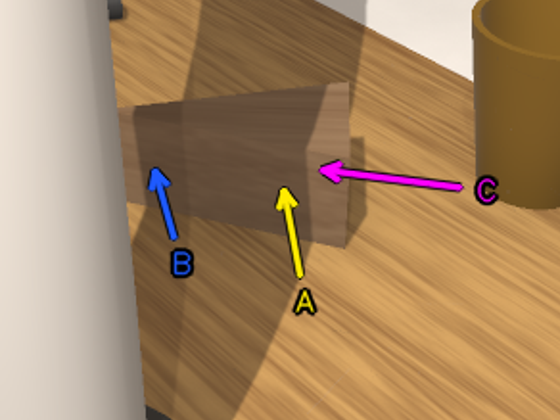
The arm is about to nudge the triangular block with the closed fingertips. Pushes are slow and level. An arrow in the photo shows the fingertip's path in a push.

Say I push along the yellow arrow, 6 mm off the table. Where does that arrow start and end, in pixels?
From [300, 275] to [284, 190]

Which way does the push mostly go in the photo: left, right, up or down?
up

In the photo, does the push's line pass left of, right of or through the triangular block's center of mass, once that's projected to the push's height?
Right of it

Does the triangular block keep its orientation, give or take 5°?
No.
